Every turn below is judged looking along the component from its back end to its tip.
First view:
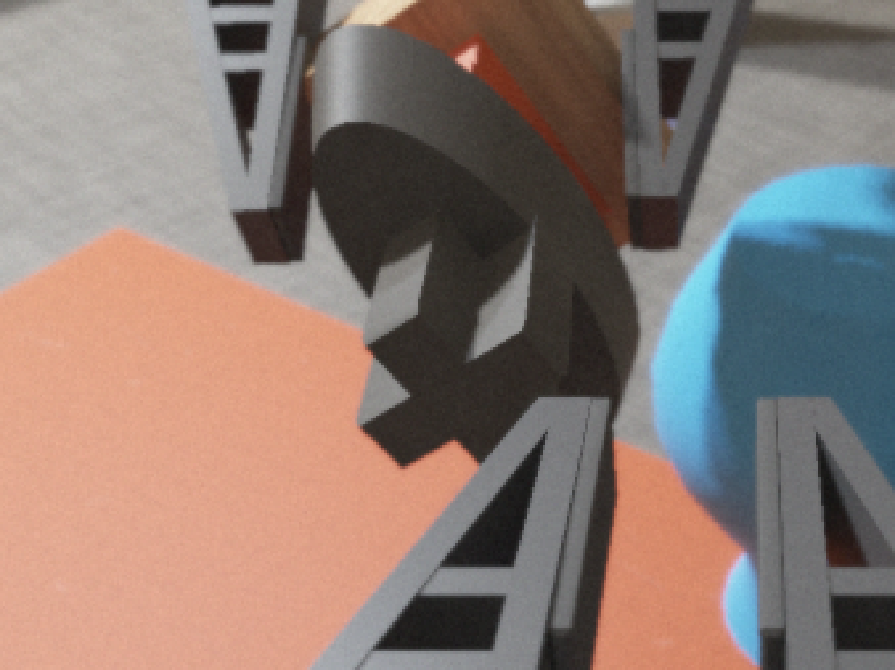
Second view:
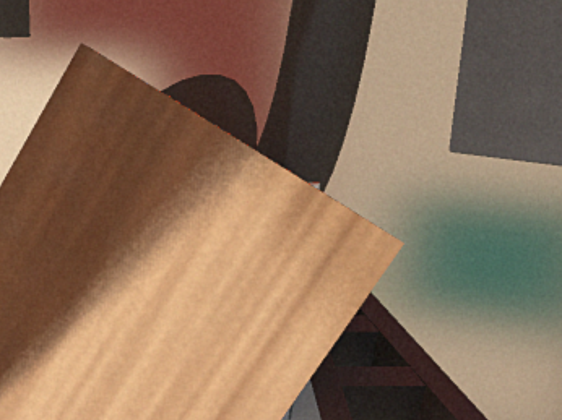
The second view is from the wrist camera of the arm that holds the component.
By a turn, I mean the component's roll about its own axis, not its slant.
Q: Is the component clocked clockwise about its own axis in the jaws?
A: yes
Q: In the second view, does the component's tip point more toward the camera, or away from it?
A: away
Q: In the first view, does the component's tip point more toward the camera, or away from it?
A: toward
